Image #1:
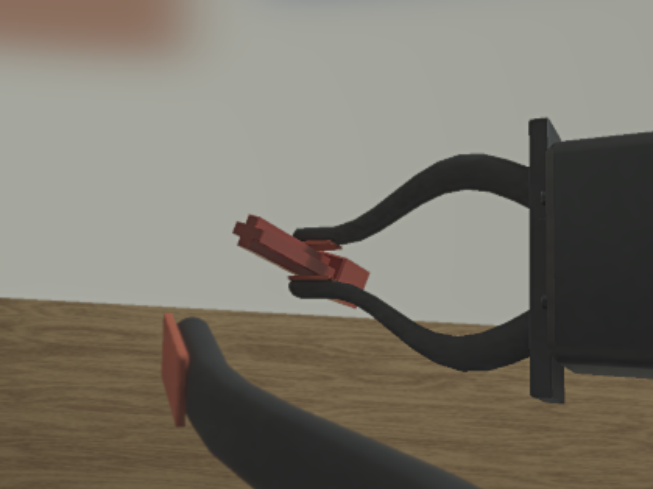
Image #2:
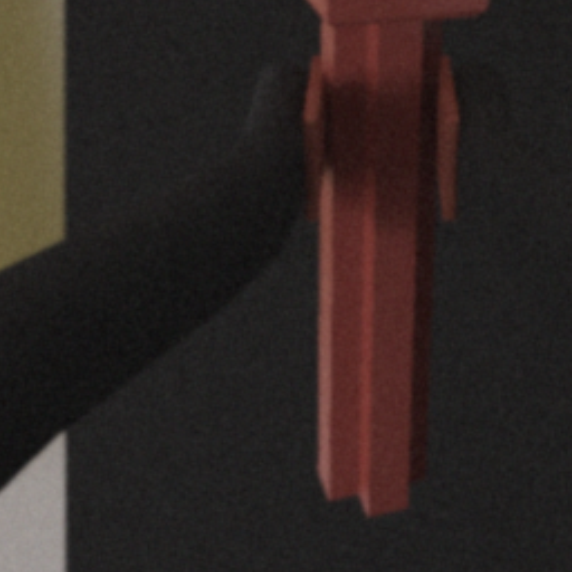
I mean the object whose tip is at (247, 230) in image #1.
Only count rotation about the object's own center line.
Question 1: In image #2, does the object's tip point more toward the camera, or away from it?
Away
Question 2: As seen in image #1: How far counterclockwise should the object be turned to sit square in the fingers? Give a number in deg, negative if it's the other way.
18
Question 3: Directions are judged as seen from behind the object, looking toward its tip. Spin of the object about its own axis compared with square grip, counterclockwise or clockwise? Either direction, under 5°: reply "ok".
Counterclockwise
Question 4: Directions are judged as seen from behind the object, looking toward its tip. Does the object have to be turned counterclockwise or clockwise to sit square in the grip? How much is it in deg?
Clockwise, 18°
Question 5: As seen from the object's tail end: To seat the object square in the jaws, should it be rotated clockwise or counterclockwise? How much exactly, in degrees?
Clockwise, 18°
